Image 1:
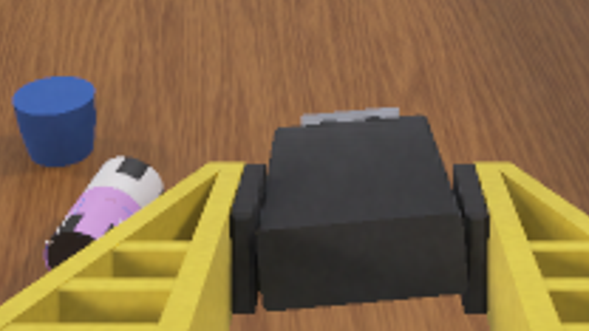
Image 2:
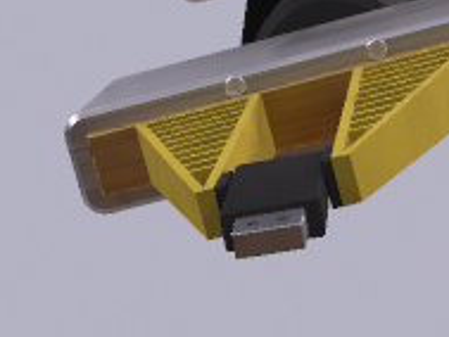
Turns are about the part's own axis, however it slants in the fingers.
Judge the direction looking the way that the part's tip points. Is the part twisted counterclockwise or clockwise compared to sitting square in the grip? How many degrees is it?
Counterclockwise, 5°
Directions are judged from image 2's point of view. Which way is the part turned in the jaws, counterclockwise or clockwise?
Clockwise
